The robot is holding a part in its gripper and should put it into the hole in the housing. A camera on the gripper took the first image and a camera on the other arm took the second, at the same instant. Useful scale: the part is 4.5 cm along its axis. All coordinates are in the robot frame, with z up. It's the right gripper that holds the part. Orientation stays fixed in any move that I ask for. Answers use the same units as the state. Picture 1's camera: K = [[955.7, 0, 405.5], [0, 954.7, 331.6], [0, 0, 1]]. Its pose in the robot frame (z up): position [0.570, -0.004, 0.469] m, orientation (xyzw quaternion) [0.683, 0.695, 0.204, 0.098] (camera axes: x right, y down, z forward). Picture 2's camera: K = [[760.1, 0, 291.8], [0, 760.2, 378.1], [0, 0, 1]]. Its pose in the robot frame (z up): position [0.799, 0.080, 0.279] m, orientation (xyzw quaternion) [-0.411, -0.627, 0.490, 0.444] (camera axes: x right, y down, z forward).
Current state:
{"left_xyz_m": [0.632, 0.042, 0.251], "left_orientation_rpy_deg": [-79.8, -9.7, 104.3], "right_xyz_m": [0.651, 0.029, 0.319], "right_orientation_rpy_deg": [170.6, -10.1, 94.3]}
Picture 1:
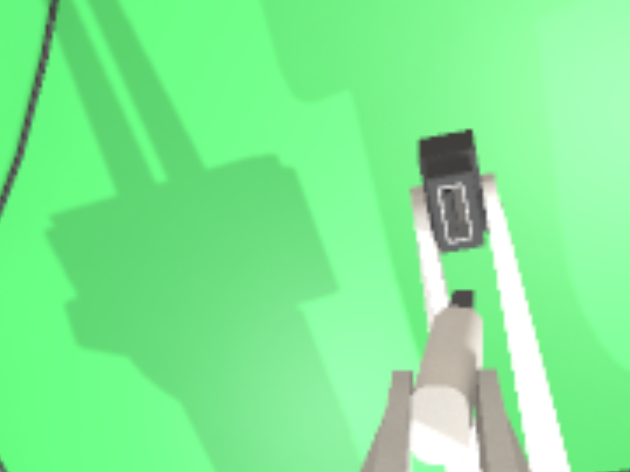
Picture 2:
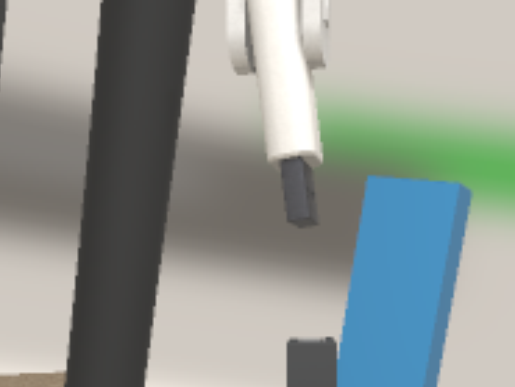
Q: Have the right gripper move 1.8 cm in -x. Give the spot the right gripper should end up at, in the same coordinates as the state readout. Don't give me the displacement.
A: [0.633, 0.029, 0.319]
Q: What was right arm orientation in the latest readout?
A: [170.6, -10.1, 94.3]
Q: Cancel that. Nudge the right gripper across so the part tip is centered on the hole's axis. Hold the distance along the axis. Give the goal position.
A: [0.637, 0.027, 0.319]
